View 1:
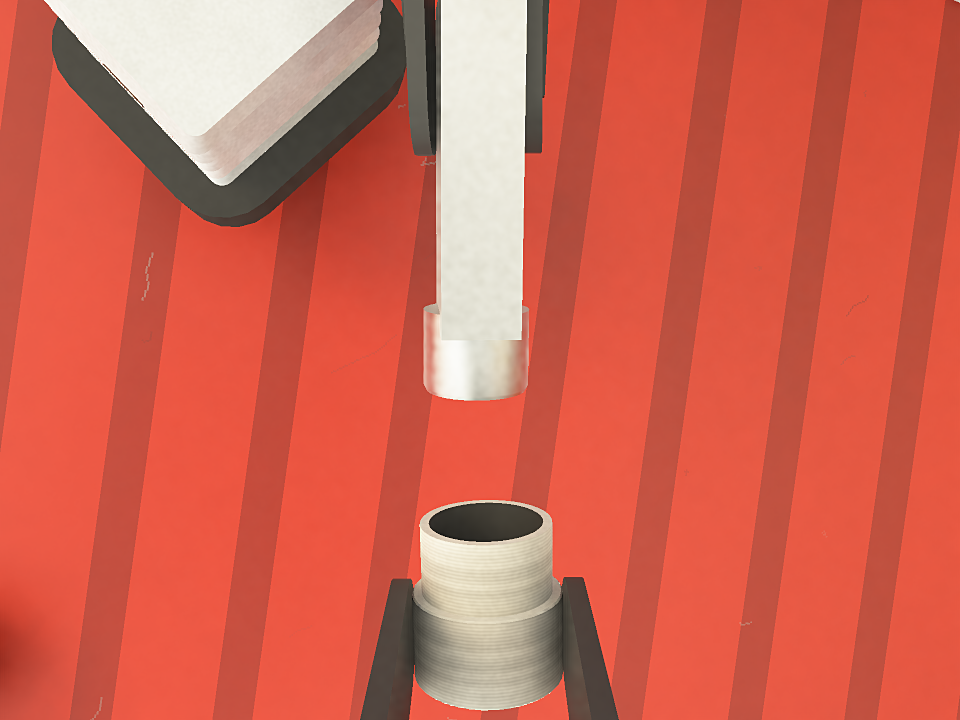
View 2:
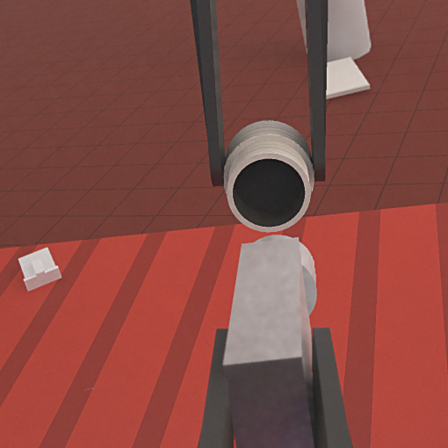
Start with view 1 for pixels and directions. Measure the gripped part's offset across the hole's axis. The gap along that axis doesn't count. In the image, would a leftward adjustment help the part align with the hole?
No
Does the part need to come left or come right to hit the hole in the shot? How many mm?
Right, 1 mm
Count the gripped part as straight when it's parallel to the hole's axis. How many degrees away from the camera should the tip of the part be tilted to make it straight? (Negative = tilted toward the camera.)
-2°
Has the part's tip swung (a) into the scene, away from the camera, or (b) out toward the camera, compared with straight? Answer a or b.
a
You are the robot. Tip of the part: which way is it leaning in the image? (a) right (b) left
b
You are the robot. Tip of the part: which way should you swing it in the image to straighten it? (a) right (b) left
a
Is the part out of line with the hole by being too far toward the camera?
No
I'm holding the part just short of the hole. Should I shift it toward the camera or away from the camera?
I should shift it toward the camera.
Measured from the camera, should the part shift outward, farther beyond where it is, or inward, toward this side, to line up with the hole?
Inward
